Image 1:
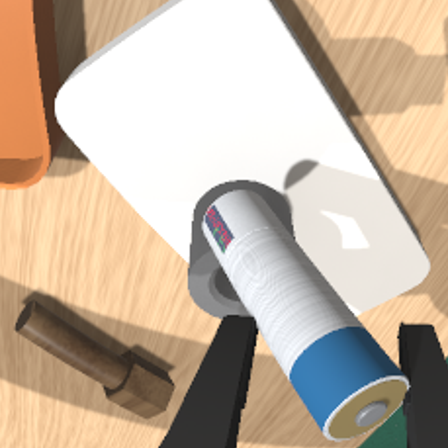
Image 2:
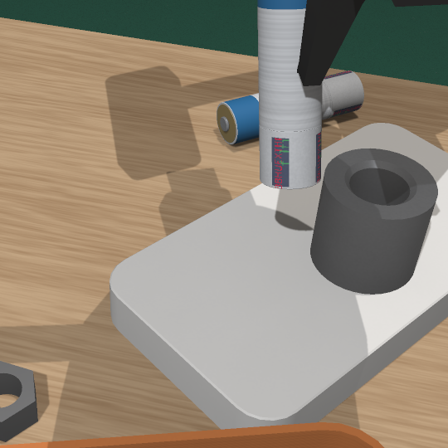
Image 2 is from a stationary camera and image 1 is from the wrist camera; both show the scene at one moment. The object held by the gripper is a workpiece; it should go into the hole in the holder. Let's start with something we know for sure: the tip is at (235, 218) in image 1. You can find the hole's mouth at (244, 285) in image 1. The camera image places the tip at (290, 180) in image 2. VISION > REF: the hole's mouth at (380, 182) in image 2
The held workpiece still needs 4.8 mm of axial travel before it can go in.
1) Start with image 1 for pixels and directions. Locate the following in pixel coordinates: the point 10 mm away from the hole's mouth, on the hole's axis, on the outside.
(246, 309)
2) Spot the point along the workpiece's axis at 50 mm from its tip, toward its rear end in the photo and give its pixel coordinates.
(328, 355)
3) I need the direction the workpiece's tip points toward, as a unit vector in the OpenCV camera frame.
[-0.48, -0.43, 0.76]
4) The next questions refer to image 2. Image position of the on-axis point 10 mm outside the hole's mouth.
(387, 156)
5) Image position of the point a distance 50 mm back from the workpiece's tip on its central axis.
(290, 10)
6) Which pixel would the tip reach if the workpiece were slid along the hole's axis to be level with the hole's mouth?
(288, 192)
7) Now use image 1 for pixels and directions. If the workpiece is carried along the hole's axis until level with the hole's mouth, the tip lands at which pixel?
(234, 207)
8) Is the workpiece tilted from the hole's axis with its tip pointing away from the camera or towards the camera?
Away
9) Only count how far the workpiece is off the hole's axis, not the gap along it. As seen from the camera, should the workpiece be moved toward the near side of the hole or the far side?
far
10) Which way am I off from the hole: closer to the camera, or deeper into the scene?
Closer to the camera.
